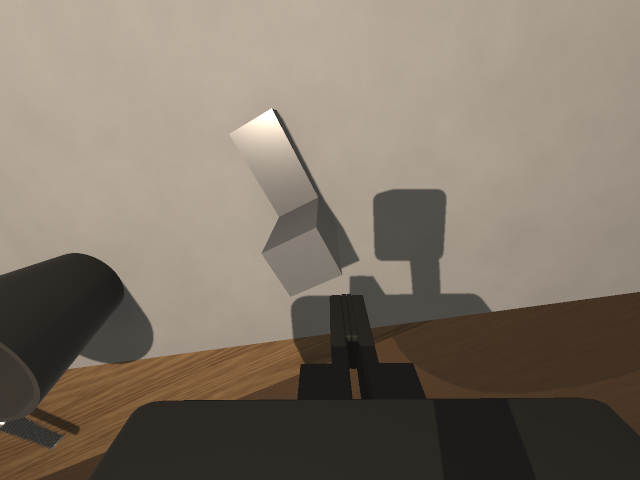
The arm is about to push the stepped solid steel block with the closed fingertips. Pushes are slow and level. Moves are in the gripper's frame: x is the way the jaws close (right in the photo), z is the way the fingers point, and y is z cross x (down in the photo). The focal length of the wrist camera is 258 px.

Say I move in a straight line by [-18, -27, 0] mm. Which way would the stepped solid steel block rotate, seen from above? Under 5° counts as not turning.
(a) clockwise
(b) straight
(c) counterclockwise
b

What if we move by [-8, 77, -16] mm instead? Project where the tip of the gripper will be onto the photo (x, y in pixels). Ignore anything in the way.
[332, 434]

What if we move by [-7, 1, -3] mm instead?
[331, 314]

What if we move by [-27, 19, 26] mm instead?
[299, 305]

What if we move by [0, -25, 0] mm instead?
[346, 265]

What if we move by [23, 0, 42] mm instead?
[374, 266]

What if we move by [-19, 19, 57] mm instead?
[314, 279]

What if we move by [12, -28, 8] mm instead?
[370, 252]

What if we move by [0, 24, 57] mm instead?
[339, 284]
